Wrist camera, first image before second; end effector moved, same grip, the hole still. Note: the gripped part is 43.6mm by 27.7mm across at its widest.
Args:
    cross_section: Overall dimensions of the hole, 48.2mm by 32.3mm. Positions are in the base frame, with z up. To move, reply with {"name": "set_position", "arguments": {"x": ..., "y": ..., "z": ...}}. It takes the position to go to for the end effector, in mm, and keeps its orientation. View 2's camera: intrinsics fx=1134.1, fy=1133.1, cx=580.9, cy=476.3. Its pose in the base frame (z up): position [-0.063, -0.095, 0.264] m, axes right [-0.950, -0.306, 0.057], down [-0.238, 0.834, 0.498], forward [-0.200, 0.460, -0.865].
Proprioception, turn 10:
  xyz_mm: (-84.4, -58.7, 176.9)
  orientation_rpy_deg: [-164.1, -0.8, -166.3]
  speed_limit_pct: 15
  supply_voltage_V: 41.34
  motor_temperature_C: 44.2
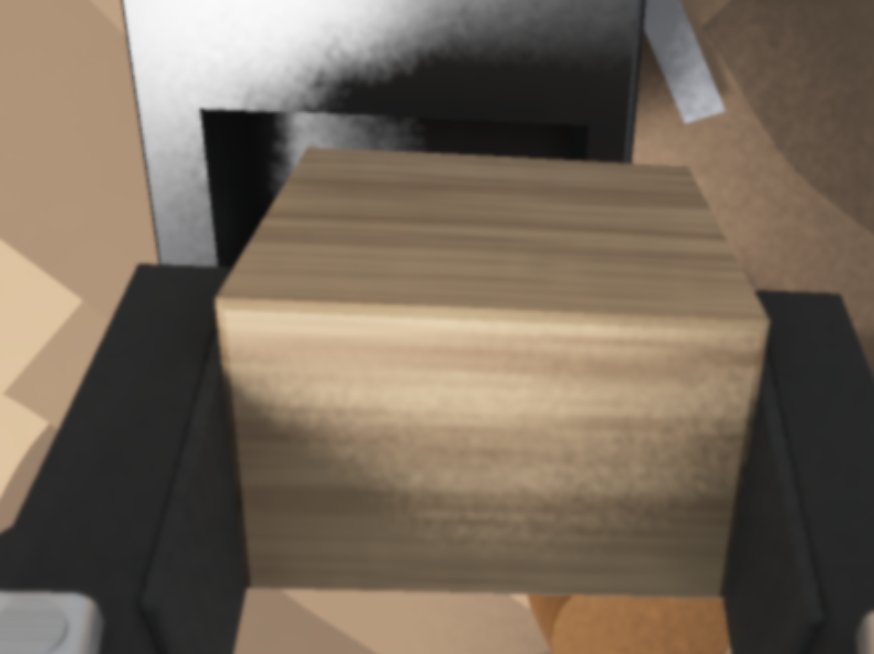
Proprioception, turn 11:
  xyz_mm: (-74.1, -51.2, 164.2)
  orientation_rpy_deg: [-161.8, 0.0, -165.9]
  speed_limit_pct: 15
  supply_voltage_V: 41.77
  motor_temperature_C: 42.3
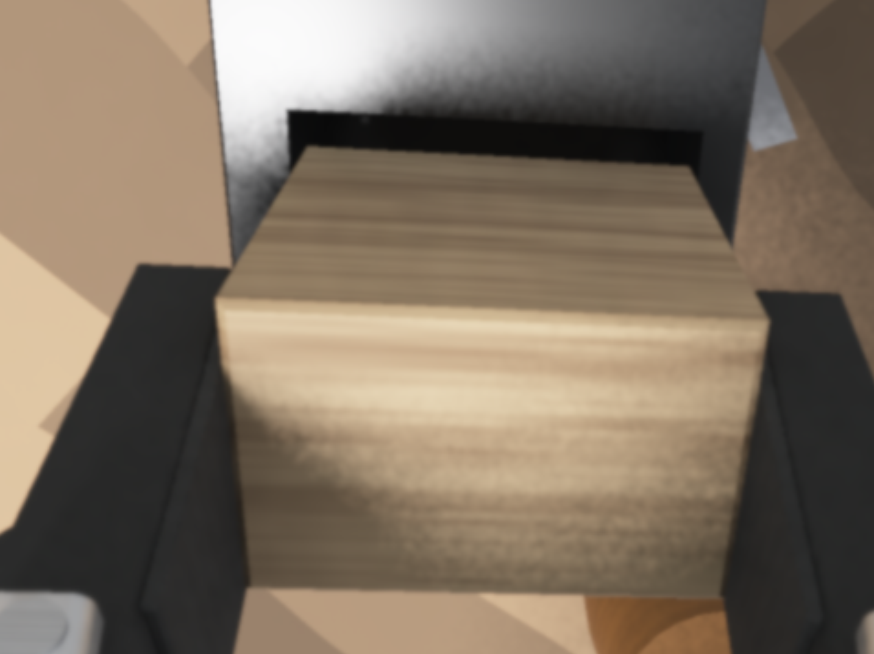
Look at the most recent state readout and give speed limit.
15%
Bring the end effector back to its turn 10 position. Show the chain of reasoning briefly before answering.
Now at (-74.1, -51.2, 164.2)
Move by (-10.3, -7.5, 12.7)
x: -74.1 - 10.3 = -84.4
y: -51.2 - 7.5 = -58.7
z: 164.2 + 12.7 = 176.9
Answer: {"name": "set_position", "arguments": {"x": -84.4, "y": -58.7, "z": 176.9}}
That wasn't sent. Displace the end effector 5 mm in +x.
{"name": "set_position", "arguments": {"x": -69.1, "y": -51.2, "z": 164.2}}
